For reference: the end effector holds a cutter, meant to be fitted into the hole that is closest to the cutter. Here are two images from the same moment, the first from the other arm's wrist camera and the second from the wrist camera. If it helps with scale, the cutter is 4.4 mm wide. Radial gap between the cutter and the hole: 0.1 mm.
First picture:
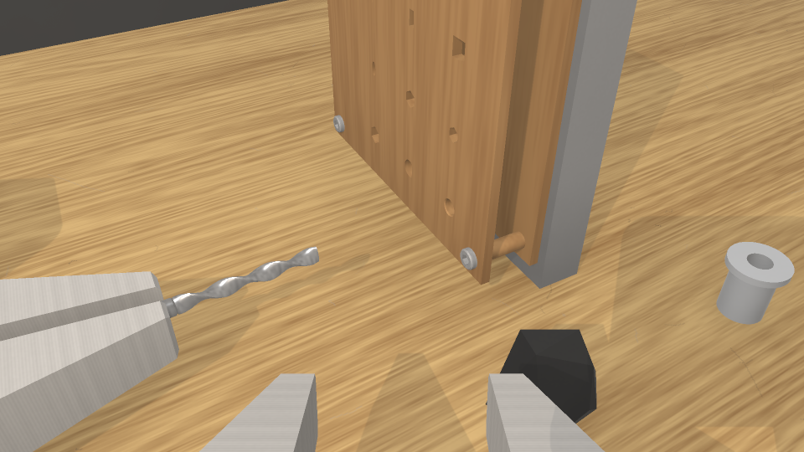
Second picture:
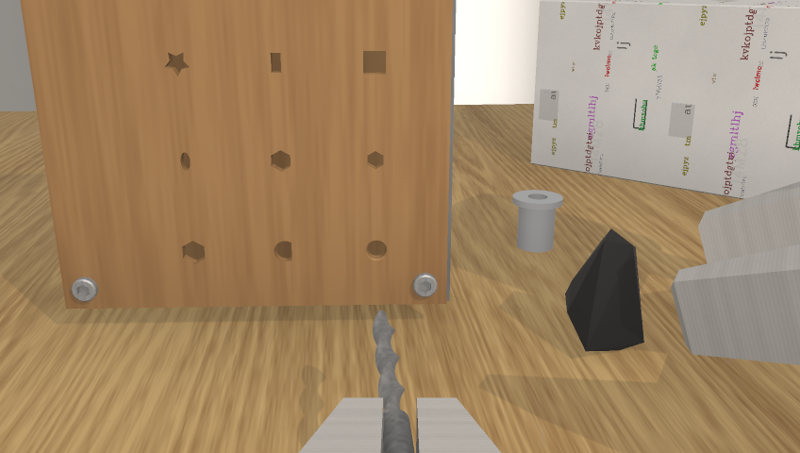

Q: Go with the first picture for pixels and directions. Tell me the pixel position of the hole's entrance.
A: (449, 207)
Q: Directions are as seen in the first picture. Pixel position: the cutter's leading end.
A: (317, 253)
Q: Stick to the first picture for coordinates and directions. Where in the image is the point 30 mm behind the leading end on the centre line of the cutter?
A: (200, 296)
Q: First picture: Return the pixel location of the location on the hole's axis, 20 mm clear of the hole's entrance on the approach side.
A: (384, 228)
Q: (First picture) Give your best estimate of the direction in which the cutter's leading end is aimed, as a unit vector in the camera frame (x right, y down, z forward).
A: [0.85, -0.32, 0.41]
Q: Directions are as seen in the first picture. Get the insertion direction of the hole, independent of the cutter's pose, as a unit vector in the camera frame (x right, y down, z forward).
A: [0.88, -0.29, 0.38]
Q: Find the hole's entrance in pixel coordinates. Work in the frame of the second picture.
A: (376, 250)
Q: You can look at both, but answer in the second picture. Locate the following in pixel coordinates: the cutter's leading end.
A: (382, 319)
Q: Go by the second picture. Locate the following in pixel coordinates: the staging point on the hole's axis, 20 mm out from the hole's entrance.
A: (376, 281)
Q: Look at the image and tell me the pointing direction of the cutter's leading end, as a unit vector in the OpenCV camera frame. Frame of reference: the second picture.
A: [-0.08, -0.32, 0.94]
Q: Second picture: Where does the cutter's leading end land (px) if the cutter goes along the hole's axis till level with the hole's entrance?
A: (380, 250)
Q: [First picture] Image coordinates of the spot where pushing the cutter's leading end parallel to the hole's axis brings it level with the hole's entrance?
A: (451, 209)
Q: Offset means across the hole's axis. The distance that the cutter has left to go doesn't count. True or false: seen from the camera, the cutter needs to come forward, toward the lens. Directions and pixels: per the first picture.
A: False
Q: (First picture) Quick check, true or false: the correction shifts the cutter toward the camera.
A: False
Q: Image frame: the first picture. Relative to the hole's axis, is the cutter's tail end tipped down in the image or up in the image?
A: down
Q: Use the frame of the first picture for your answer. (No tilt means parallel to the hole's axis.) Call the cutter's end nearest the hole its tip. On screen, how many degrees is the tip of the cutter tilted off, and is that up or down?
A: 1.8°, up
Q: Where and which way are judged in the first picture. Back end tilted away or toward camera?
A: toward
